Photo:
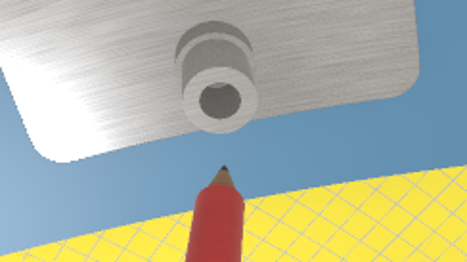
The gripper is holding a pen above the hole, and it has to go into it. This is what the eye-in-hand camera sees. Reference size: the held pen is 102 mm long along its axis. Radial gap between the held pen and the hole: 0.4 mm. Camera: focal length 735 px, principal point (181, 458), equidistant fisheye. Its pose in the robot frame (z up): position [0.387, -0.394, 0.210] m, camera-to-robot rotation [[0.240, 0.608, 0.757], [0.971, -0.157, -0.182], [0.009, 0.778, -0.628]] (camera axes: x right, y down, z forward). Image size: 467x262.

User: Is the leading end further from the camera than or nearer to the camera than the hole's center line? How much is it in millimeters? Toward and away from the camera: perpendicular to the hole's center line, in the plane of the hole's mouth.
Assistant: 0.3 mm further

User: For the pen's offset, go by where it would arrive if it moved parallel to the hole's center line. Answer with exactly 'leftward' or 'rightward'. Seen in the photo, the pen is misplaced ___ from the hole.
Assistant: leftward

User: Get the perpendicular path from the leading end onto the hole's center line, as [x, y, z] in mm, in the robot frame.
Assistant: [-0.2, 1.1, 0.0]

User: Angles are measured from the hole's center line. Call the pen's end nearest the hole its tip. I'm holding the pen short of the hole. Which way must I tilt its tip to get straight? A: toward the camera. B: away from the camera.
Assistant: A

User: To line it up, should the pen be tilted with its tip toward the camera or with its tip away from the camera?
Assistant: Tilt it 1.9° with its tip toward the camera.

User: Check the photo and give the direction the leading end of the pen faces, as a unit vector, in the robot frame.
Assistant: [0.04, 0.10, -0.99]

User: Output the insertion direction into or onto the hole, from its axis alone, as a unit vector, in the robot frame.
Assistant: [0.00, 0.00, -1.00]

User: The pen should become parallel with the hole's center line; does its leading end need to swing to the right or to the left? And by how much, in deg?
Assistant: 6.0 deg left

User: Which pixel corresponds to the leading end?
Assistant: (224, 167)

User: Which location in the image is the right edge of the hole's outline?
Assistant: (240, 98)

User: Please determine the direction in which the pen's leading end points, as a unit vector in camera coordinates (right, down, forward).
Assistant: [0.10, -0.76, 0.64]

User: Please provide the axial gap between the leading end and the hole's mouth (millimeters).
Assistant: 39.5

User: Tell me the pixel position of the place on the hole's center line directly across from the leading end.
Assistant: (228, 165)

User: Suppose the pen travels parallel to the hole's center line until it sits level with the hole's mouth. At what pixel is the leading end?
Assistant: (216, 102)
